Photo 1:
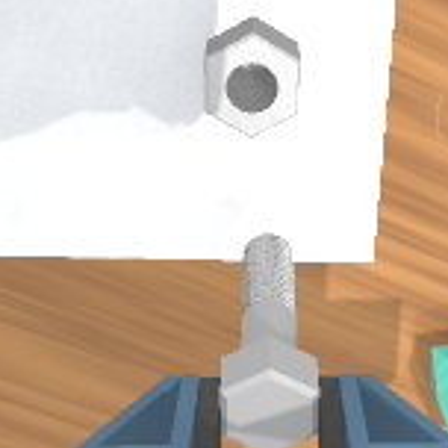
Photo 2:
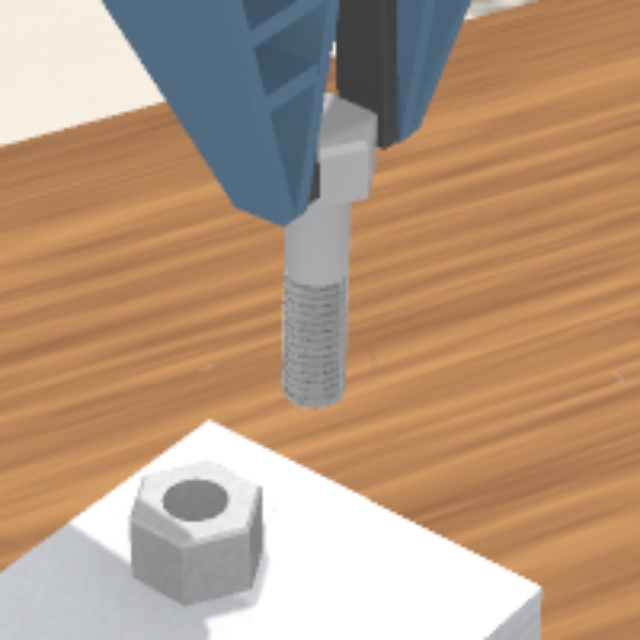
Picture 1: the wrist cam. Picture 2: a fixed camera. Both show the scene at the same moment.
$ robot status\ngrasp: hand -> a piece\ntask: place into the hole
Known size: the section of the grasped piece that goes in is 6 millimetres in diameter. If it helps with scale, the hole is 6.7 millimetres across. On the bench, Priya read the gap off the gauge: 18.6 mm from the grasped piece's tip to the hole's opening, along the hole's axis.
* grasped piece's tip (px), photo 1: [268, 253]
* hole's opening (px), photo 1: [252, 88]
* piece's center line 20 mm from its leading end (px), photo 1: [268, 354]
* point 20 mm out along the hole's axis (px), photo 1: [250, 150]
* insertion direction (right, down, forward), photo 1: [-0.01, -0.52, 0.85]
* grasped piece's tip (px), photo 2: [313, 390]
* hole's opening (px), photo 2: [195, 500]
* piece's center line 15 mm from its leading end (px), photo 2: [317, 260]
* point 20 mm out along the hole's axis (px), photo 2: [187, 336]
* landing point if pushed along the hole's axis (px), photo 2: [316, 544]
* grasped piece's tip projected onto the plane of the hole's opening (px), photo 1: [267, 186]

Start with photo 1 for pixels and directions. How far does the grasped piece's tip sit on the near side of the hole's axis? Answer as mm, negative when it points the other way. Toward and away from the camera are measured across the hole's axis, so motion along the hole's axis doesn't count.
-13.7

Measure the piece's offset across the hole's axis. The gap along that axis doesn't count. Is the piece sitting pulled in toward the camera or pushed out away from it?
Pushed out away from the camera, 13.7 mm.

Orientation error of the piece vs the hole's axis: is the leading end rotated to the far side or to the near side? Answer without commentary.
near side

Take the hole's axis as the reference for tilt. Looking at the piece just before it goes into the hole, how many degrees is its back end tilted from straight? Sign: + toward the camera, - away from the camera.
-3°
